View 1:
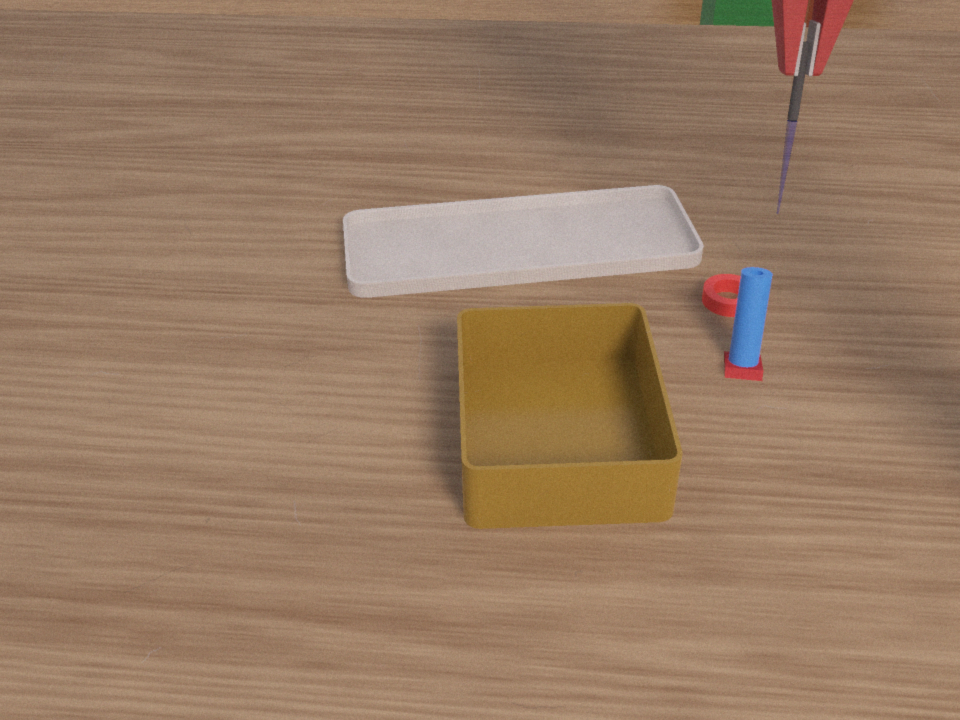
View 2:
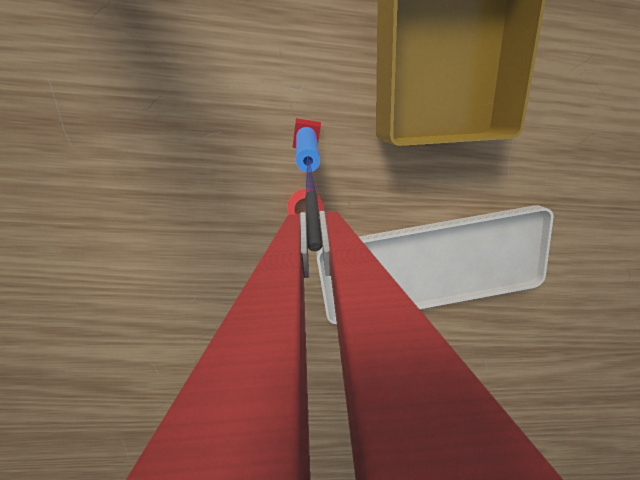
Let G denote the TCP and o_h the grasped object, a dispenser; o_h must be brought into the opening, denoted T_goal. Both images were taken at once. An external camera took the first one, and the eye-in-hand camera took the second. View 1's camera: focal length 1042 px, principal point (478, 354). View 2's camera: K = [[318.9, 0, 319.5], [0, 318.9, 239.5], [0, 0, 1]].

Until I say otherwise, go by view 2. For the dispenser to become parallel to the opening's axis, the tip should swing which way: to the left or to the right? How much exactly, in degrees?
0°

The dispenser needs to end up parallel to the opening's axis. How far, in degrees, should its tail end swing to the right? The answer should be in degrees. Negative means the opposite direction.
0

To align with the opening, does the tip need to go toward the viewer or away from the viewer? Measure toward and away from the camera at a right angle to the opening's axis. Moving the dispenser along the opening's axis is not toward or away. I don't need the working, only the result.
away

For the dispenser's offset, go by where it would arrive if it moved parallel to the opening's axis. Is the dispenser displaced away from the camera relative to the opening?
No
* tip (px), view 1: (777, 213)
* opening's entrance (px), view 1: (756, 272)
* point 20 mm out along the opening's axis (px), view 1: (761, 240)
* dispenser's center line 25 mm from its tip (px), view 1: (784, 169)
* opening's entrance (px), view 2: (308, 161)
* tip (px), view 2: (308, 156)
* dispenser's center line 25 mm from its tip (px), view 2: (309, 173)
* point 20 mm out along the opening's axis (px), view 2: (308, 171)
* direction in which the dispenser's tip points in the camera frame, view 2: [-0.06, -0.57, 0.82]
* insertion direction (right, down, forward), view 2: [-0.06, -0.57, 0.82]
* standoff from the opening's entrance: 42.3 mm
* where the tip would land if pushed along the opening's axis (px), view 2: (306, 135)
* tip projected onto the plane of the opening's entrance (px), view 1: (766, 285)
